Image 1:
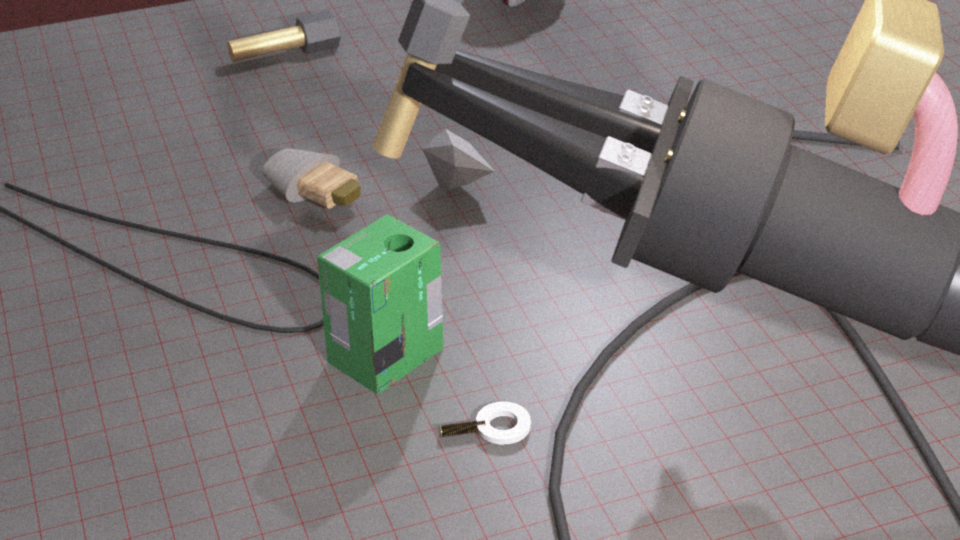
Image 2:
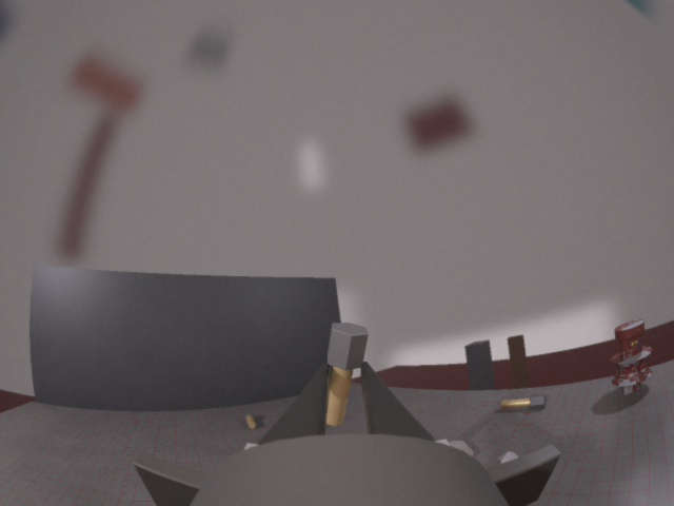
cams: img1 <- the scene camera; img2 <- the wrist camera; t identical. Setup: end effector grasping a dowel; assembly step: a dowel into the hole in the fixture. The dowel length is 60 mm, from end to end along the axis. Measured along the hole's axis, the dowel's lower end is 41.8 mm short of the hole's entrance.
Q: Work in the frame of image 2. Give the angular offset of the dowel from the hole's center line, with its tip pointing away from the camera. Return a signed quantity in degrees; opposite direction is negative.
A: 20
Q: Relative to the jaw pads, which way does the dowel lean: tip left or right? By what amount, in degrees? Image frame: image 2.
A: 10 degrees left
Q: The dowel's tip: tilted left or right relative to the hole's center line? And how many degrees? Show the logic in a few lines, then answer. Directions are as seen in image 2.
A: Tip at x=333, y=420
50 mm back along its center line: x=346, y=346
If it were straight, that would be at x=322, y=340
The difference has a component of 21.8 px right
At about 1.8 px/mm, that's 21.8 / 1.8 = 12.1 mm
Its upper end leans asin(12.1 / 50) = 14° that way, so its tip points left
=> 14 degrees left
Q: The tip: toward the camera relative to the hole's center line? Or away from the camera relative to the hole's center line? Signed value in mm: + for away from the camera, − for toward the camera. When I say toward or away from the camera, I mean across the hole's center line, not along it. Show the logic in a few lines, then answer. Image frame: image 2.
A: Image 2: tip at x=333, y=420, hole at x=341, y=479
Image 1: tip at x=386, y=150, hole at x=398, y=242
Let g be the gap along the axis, d the offset away from image 2's camera, and s the offset to the right in image 2
s ≈ 0.6 mm
In image 2 it looks 37.1 mm out along the axis: 0.85 g + 0.53 d = 37.1
In image 1 it looks -2.7 mm across the axis (right is positive): -0.97 d + 0.24 s = -2.7
Solving: g = 41.8 mm, d = 2.9 mm
=> 2.9
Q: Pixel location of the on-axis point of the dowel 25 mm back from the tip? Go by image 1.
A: x=409, y=91
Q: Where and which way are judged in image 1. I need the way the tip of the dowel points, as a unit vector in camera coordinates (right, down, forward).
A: [-0.36, 0.84, 0.41]
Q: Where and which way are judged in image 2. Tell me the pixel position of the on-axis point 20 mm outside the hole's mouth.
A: x=337, y=453
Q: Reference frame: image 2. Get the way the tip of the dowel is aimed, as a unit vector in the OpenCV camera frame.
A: [-0.14, 0.99, 0.04]
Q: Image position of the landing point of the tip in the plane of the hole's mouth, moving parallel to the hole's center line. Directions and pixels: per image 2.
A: x=342, y=476
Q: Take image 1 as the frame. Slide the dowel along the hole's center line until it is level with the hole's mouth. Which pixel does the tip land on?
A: x=391, y=241
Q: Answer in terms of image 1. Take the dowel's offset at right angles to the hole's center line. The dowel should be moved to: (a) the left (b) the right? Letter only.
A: b
